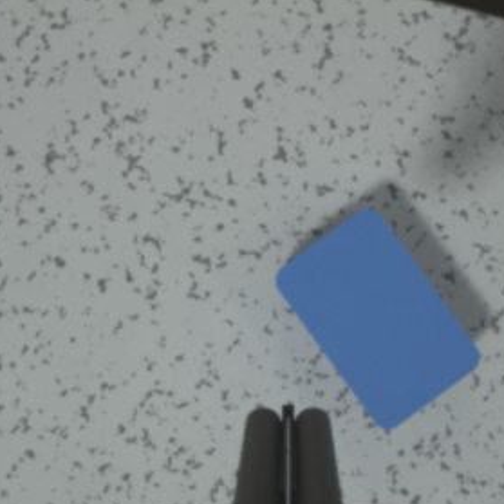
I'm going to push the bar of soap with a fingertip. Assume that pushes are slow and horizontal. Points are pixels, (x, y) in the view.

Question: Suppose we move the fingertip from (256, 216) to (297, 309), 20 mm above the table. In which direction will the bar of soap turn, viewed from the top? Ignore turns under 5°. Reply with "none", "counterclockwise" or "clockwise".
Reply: counterclockwise

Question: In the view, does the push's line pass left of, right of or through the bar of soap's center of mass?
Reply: Left of it

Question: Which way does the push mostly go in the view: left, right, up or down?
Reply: down
